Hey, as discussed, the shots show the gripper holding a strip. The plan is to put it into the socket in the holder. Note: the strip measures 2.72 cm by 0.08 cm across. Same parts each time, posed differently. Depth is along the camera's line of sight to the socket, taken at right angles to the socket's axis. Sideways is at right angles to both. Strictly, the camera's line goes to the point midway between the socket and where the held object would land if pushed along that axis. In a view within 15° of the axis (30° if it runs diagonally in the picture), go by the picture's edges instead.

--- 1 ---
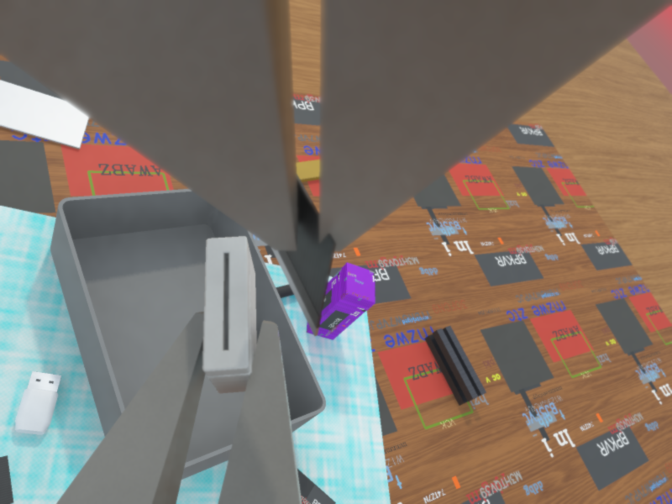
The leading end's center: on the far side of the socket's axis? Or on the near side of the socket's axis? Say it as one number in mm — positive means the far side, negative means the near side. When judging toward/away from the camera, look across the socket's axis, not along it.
-6.8
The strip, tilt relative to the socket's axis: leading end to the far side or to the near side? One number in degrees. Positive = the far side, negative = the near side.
-5
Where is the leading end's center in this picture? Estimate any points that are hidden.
x=293, y=288
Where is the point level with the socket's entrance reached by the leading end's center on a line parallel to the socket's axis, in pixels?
x=294, y=305

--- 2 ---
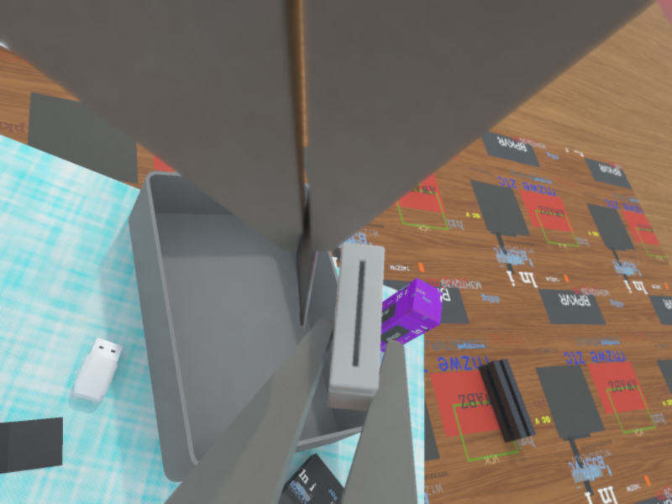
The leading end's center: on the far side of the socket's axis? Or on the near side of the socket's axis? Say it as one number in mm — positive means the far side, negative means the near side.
5.9
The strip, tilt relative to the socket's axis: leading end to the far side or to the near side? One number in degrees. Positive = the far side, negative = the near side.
-1
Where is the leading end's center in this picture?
x=311, y=280
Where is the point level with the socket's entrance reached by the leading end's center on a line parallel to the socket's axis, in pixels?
x=311, y=283

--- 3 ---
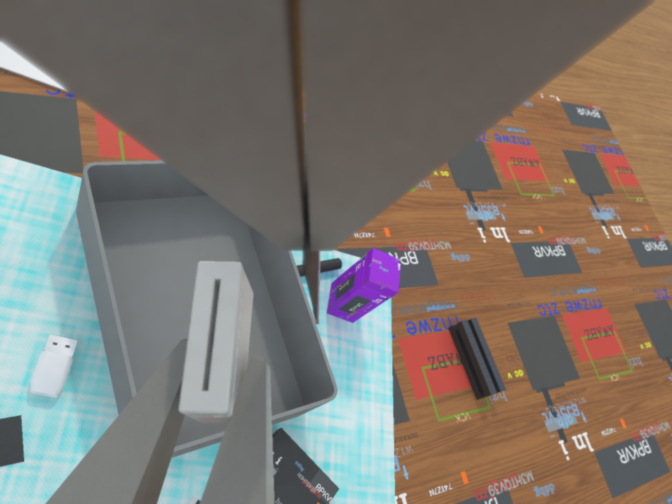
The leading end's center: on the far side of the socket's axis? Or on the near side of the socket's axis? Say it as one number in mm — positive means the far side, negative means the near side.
4.1
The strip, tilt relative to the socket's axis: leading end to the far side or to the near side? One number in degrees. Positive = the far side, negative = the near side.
-1
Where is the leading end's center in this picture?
x=318, y=270
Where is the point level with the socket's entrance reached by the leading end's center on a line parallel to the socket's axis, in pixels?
x=318, y=275

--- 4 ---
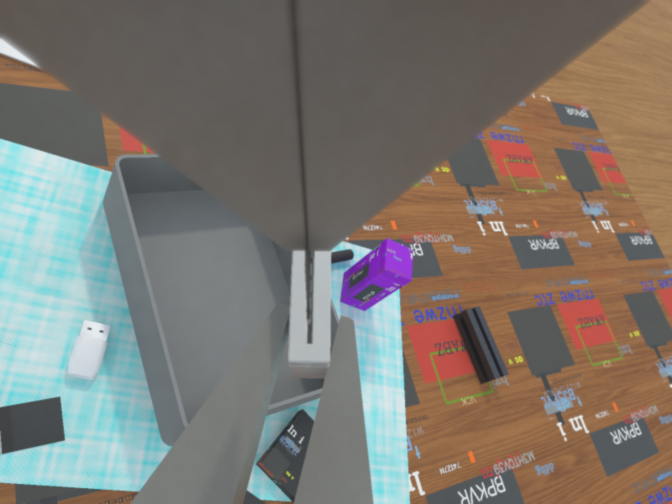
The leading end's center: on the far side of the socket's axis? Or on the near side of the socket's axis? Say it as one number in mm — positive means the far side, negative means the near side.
0.0
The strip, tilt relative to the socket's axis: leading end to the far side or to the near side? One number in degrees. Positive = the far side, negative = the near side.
0
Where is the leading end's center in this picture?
x=309, y=270
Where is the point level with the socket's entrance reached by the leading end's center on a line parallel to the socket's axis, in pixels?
x=310, y=294

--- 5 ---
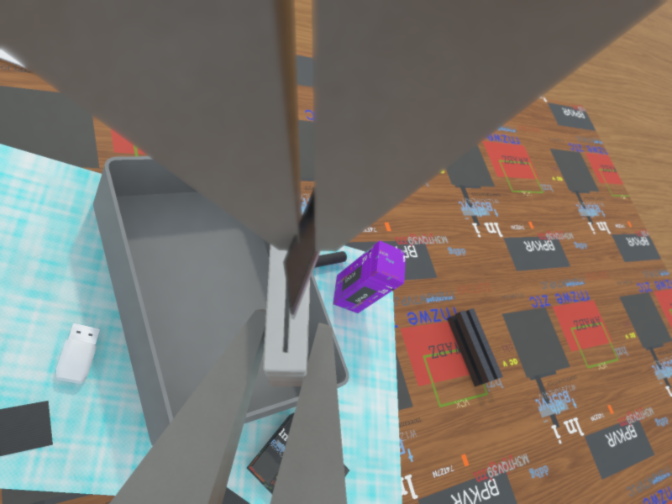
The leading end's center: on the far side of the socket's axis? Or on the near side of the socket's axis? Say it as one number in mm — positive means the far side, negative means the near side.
2.4
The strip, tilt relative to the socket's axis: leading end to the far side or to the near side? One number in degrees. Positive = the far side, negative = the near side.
1
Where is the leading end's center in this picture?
x=312, y=269
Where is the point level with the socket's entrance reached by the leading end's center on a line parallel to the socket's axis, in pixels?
x=312, y=291

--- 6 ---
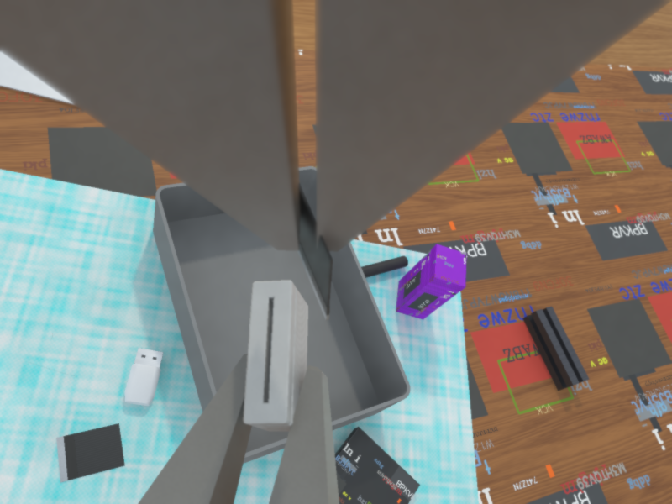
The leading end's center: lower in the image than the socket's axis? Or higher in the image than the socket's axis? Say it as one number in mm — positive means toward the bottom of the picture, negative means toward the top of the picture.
-16.0
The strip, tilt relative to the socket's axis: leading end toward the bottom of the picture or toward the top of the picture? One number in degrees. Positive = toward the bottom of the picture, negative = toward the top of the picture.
1
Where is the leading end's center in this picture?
x=307, y=270
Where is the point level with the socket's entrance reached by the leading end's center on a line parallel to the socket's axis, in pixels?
x=316, y=287

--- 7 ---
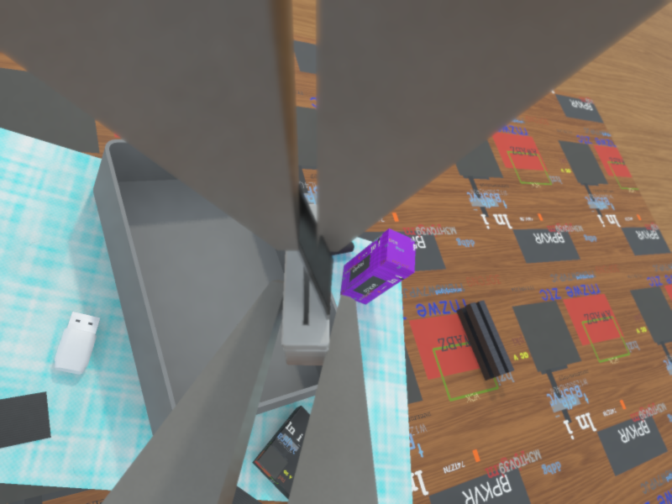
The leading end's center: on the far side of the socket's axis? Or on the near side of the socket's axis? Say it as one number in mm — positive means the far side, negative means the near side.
-0.2
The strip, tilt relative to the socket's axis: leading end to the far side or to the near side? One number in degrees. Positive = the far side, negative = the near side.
0
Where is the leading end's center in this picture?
x=307, y=270
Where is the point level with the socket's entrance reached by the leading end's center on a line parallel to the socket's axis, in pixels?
x=307, y=271

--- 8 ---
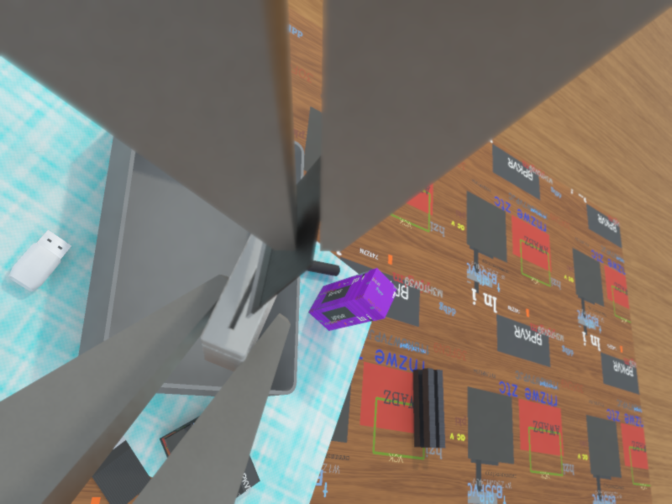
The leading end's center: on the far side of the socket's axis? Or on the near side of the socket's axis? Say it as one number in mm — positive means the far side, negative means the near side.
2.2
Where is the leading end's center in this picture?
x=258, y=265
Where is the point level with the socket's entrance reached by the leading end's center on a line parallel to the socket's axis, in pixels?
x=258, y=270
